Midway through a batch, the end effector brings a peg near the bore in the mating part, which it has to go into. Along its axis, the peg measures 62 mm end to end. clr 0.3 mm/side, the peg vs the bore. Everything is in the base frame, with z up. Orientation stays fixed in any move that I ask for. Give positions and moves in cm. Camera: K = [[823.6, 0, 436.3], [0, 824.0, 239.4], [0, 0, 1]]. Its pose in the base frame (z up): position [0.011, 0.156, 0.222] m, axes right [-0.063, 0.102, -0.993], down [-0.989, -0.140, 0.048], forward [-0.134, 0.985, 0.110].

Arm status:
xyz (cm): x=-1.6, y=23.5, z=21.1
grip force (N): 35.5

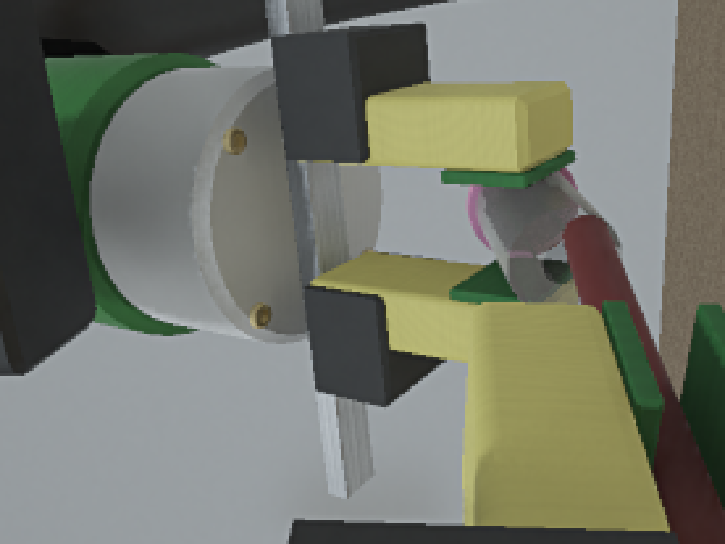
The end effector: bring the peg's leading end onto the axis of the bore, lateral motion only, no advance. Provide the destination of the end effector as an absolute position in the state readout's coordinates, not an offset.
x=-2.3, y=23.6, z=21.2
